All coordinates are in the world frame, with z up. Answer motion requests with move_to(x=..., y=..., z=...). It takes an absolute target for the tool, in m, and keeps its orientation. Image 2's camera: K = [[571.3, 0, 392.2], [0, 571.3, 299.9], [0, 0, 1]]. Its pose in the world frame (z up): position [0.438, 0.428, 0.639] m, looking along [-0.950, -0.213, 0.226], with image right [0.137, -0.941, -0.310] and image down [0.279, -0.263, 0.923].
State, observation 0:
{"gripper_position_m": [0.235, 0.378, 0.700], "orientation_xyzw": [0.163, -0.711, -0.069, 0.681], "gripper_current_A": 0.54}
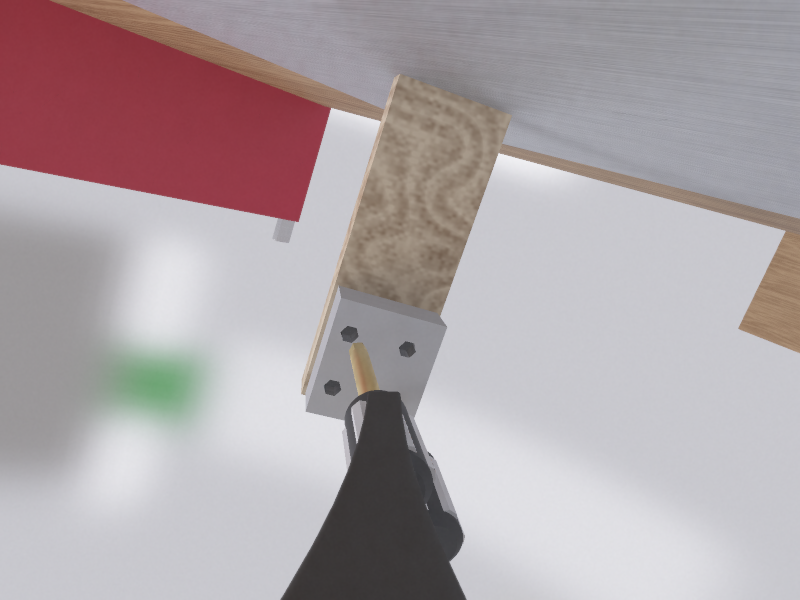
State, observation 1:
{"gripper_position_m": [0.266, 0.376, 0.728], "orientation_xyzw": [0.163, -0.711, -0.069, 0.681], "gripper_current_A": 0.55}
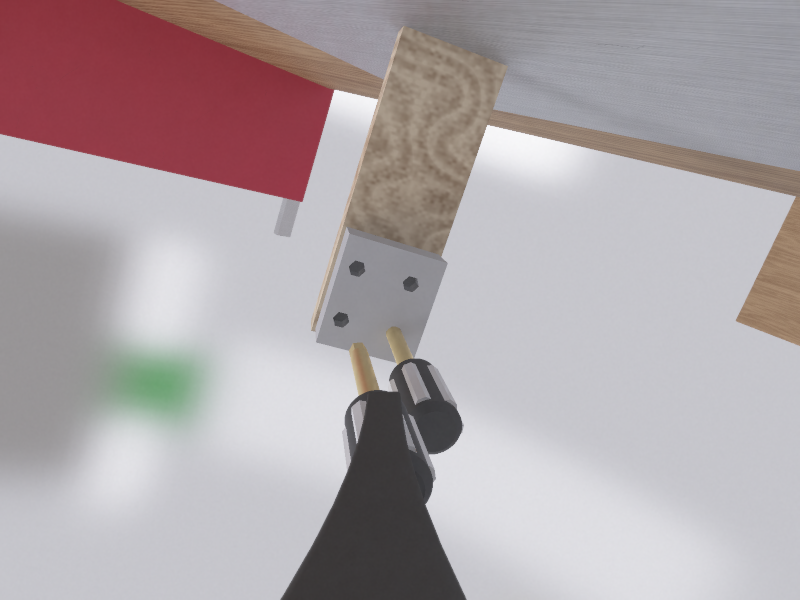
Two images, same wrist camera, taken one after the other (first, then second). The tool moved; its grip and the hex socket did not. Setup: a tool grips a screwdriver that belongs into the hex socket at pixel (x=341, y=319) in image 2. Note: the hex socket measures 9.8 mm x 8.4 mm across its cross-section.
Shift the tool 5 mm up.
move_to(x=0.266, y=0.376, z=0.733)
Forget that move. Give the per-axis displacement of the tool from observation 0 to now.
[0.031, -0.002, 0.028]
